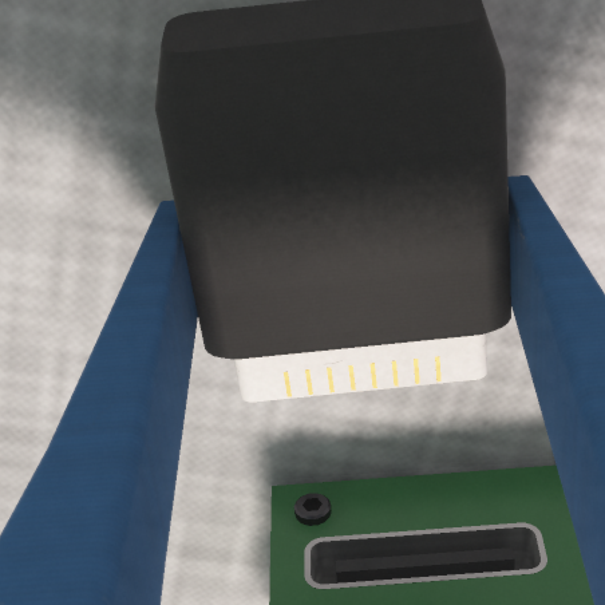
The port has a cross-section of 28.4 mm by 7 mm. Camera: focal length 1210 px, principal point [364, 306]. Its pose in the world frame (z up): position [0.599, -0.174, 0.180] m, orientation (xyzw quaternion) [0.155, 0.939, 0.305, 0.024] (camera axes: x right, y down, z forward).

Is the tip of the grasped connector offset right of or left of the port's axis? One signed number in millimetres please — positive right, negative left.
-6.1
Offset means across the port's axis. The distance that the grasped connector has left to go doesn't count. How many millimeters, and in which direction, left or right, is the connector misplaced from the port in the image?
6.1 mm, left
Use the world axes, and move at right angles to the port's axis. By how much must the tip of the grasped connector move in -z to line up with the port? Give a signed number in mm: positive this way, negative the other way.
-3.0
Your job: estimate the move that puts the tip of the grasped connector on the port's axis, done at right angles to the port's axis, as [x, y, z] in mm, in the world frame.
[-5.8, 1.5, 3.0]
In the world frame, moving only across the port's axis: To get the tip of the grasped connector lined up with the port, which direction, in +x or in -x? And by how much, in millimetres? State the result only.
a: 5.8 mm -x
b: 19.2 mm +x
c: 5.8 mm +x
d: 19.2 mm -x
a
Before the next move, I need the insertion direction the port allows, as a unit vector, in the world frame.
[0.26, 0.97, 0.00]
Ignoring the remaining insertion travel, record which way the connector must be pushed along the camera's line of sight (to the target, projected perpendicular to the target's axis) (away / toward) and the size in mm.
Toward, 2.8 mm
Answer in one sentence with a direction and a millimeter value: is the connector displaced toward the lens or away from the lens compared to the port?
It is displaced 2.8 mm away from the lens.
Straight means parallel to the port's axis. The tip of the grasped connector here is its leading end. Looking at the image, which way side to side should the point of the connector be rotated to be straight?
Left
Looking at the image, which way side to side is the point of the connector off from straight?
Right
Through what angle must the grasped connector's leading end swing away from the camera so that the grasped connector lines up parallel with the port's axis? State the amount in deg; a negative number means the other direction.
0.5
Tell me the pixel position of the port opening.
[424, 555]
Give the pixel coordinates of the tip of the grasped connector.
[363, 374]
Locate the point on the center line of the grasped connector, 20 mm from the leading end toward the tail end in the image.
[345, 224]
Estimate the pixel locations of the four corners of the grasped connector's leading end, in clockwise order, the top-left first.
[242, 369], [481, 345], [489, 379], [240, 404]
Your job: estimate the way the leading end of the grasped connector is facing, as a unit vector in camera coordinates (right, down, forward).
[0.09, 0.81, 0.57]
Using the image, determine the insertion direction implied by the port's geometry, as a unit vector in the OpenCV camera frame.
[0.05, 0.81, 0.58]
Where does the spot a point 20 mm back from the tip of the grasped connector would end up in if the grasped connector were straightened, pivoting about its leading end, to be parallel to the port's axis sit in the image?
[353, 224]
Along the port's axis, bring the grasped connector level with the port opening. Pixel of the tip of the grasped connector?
[374, 540]
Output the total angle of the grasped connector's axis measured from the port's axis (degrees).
2.2
